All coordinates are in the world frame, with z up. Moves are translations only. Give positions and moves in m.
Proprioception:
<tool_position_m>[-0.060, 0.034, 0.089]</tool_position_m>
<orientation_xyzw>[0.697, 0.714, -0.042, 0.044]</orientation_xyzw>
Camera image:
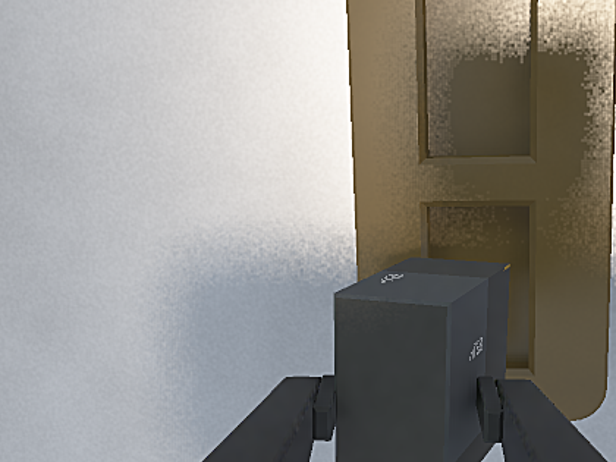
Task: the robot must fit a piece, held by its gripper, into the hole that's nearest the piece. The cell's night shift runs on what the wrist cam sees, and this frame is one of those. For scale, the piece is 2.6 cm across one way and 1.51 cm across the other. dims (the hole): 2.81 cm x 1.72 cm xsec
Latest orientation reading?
[0.697, 0.714, -0.042, 0.044]
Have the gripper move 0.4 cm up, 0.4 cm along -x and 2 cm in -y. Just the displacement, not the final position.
[-0.004, -0.020, 0.004]
